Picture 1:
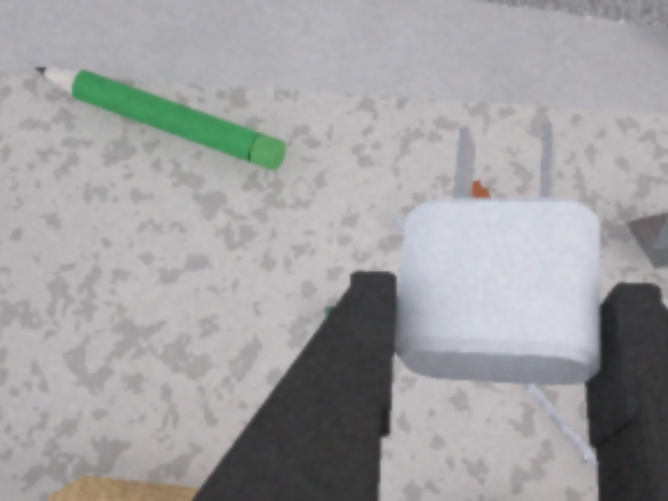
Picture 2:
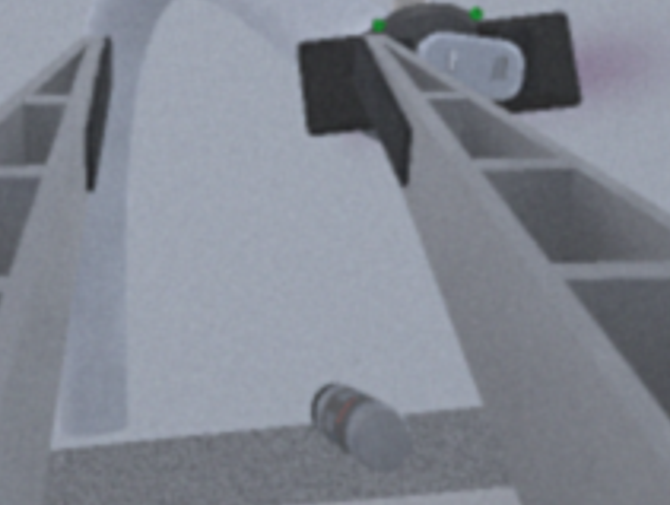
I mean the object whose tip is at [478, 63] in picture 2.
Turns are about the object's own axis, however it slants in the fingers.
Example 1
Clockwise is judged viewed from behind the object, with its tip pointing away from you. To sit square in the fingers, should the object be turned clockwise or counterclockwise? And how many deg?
clockwise, 15 deg

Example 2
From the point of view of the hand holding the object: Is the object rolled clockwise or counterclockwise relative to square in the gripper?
counterclockwise
